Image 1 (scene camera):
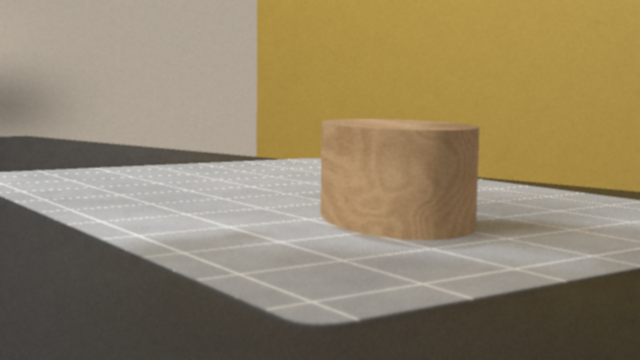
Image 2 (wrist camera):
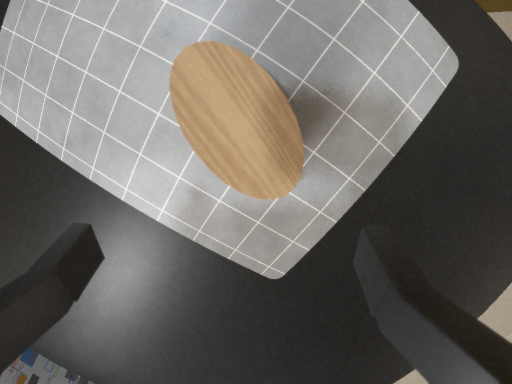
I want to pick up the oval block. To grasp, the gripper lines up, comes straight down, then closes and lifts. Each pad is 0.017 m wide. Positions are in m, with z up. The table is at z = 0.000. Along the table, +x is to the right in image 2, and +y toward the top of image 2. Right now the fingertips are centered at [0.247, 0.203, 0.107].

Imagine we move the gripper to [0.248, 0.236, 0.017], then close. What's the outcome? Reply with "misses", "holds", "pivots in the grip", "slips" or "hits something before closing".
holds

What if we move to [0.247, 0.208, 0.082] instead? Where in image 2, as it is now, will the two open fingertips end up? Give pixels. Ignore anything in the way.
[121, 199] and [342, 198]

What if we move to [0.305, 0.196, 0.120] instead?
[243, 296] and [483, 269]

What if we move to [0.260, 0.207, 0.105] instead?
[123, 233] and [391, 232]

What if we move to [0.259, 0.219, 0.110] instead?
[103, 211] and [403, 209]

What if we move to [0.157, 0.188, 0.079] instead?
[24, 219] and [141, 227]

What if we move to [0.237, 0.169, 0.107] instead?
[105, 294] and [314, 306]

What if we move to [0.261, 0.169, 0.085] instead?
[161, 269] and [354, 269]

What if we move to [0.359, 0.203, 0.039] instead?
[345, 173] and [464, 175]
